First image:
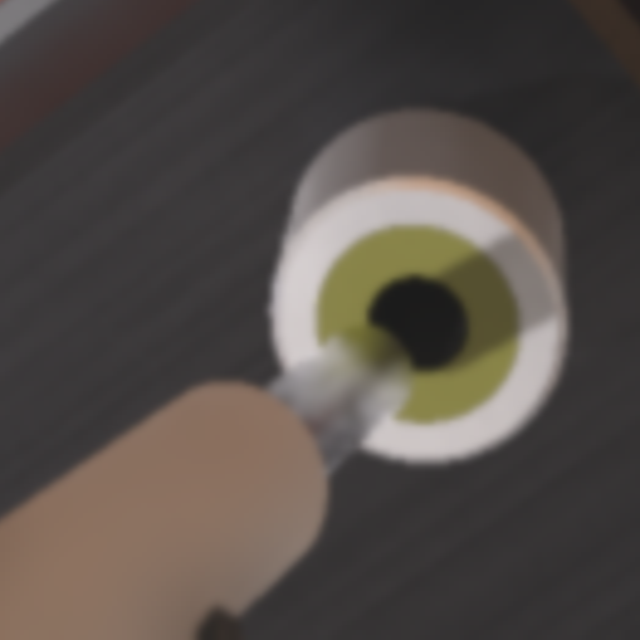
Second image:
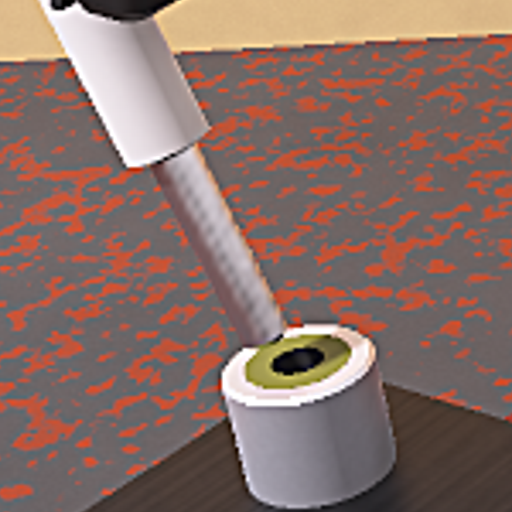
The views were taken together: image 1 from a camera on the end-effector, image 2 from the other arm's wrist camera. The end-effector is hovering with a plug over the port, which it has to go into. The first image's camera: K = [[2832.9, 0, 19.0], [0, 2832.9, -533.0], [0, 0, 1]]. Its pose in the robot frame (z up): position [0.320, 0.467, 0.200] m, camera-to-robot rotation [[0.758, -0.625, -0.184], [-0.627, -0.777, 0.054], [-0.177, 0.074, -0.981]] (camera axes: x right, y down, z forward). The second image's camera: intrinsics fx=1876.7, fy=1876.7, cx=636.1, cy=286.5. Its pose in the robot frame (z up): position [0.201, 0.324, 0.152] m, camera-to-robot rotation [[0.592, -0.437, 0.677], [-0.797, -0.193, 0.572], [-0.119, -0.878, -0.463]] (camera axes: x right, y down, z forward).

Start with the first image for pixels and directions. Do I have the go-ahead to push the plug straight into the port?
Not yet. Swing the plug's rear end 14° to the right and 7° away from the viewer, pivoting on its leading end. Move the plug 2 mm to the right and 1 mm toward the viewer. Then slide it straight in.
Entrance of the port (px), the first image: (417, 323)
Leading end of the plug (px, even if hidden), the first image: (371, 370)
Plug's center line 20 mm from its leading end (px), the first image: (217, 494)
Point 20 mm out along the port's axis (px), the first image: (396, 525)
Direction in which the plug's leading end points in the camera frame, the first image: [0.39, 0.07, 0.92]
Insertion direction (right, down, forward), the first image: [0.18, -0.07, 0.98]
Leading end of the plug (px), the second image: (268, 341)
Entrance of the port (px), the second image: (297, 361)
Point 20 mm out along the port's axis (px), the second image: (245, 140)
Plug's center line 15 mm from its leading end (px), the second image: (185, 179)
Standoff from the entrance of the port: 3 mm
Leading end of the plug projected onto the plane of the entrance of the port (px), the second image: (276, 372)
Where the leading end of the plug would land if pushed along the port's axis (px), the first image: (374, 344)
